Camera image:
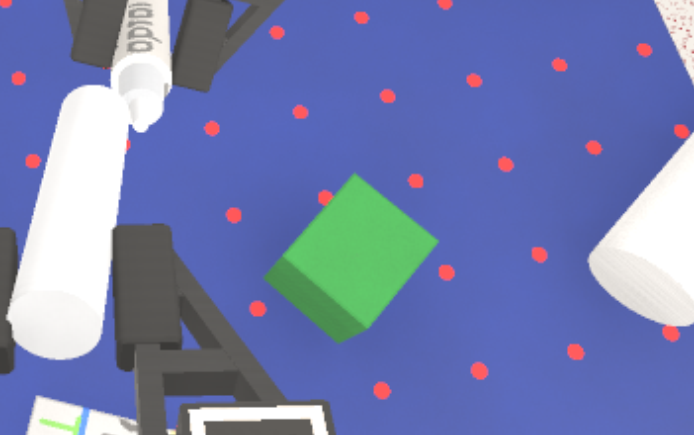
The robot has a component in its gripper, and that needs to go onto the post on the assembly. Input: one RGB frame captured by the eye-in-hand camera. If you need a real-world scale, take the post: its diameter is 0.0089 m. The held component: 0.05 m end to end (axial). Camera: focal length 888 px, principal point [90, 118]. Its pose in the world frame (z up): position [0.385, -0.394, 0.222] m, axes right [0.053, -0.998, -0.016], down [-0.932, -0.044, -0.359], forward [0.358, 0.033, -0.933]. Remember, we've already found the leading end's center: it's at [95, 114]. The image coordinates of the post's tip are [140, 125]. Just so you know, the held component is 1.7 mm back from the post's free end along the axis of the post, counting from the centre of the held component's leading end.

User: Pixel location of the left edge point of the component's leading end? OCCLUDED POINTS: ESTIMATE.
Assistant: [61, 111]

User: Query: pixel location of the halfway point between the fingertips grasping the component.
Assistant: [64, 241]

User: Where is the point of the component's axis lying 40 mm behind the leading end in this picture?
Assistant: [64, 271]

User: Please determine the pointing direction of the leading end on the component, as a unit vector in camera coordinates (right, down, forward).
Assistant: [0.11, -0.52, 0.84]

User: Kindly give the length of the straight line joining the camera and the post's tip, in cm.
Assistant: 15.4 cm

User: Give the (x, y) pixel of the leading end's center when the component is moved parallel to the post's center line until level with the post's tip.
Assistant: [95, 108]

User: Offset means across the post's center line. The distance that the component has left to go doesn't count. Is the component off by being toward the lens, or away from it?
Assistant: Toward the lens, 3 mm.

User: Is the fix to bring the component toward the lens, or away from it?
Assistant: Away from the lens, 3 mm.

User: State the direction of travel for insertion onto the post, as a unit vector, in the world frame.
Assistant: [0.80, 0.00, -0.60]

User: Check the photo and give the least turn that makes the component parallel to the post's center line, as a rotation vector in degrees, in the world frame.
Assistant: [2, 0, 2]

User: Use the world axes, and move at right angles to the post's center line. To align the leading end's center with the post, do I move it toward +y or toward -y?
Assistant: -y

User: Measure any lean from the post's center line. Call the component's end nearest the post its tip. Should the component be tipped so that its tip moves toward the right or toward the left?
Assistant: Its tip should move toward the left.

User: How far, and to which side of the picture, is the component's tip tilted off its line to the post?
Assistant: 3° to the right

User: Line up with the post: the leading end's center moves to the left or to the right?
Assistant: Right

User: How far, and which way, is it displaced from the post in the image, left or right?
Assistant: 8 mm left

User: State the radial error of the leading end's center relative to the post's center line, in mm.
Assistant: 8 mm
